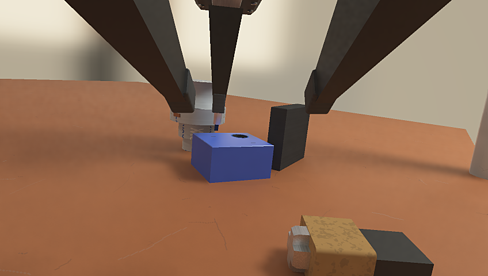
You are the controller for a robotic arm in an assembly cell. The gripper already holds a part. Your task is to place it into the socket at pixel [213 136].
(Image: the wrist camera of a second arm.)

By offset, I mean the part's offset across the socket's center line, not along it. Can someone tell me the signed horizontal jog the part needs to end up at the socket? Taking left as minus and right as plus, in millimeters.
-2 mm

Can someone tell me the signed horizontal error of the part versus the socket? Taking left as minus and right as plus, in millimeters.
+2 mm

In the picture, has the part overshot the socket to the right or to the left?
It has overshot to the right.
